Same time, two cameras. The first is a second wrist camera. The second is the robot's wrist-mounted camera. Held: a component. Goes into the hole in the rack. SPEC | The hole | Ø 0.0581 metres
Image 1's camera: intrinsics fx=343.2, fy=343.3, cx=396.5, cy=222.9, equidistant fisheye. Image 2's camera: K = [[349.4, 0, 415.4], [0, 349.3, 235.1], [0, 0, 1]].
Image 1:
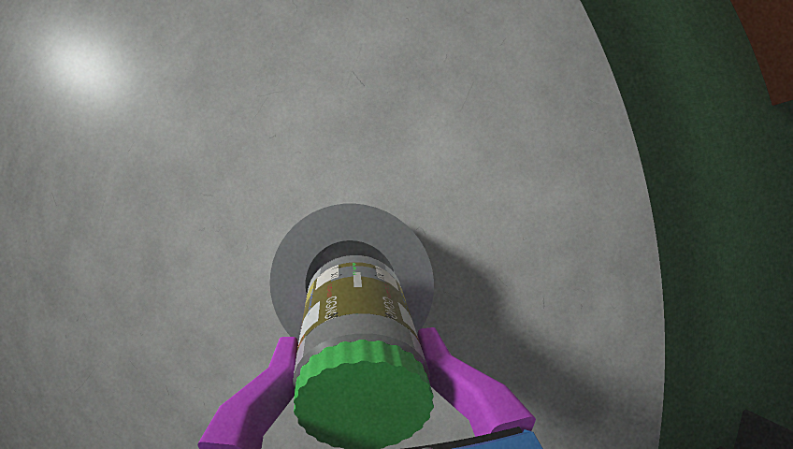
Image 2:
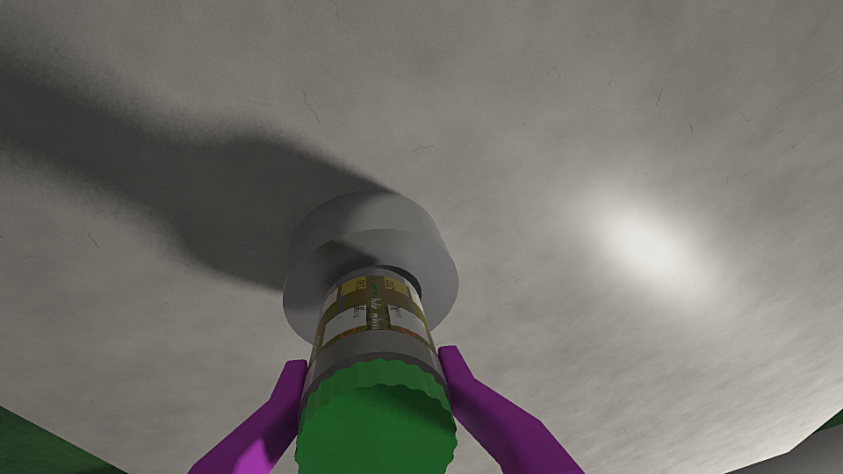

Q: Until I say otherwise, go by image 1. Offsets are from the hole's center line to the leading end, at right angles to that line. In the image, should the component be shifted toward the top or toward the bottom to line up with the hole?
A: Toward the top

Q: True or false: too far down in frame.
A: True

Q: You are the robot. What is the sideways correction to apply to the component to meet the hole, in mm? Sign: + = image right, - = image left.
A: -3.4 mm

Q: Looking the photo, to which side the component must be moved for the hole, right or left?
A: Left

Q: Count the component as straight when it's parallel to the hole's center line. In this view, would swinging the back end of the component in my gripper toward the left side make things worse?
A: No

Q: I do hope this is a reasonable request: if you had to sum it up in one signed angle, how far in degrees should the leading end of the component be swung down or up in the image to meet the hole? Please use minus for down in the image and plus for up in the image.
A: -18.0°

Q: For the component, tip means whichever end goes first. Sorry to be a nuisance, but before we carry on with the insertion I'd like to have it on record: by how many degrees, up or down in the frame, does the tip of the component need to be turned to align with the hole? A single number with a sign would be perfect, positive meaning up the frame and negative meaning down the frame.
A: -18.0°

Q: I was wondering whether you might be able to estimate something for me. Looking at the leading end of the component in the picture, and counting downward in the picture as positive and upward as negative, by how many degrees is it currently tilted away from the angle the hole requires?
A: -18.0°
